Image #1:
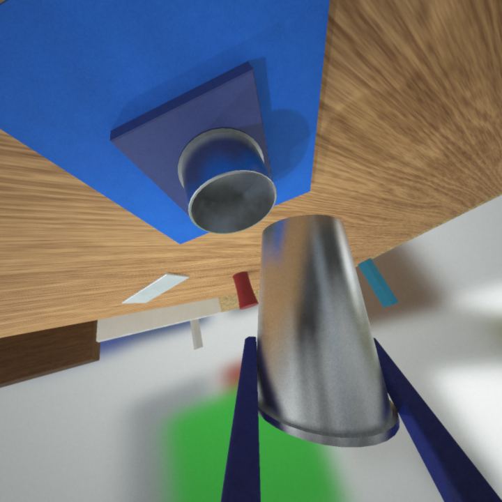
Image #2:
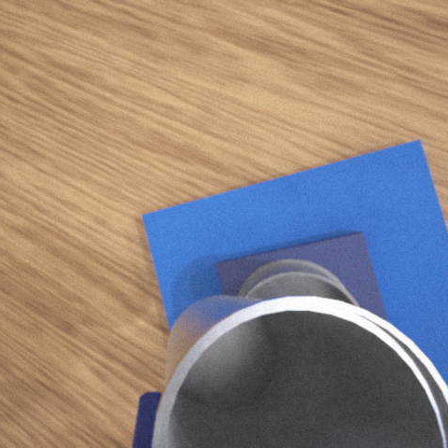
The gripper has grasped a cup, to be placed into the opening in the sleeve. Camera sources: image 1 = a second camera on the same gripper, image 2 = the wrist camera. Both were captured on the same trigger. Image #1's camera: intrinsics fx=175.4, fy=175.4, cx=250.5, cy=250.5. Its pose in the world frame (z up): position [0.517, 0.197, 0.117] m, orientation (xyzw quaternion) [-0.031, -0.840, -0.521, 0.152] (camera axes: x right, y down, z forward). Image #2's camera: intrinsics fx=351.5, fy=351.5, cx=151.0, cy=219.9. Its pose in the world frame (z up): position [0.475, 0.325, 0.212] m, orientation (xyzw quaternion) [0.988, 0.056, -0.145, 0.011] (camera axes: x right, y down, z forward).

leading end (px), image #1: (300, 234)
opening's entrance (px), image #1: (235, 209)
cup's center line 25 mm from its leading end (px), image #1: (305, 280)
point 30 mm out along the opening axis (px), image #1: (249, 252)
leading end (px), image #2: (223, 352)
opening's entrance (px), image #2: (299, 332)
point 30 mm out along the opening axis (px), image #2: (309, 359)
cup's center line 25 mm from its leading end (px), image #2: (239, 372)
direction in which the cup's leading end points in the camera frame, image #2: [0.00, 0.13, 0.99]
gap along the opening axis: 0.0279 m
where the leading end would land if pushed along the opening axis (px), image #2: (228, 329)
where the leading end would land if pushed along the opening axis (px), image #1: (282, 196)
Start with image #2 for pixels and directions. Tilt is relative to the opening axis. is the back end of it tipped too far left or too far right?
right
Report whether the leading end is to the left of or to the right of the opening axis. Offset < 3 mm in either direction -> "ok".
left
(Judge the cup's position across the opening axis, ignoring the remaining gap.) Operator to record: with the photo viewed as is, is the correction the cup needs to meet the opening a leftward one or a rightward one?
Rightward
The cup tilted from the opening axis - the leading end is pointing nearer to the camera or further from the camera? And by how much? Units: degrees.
7° further
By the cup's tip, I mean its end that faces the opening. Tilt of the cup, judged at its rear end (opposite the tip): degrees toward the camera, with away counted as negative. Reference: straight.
7°
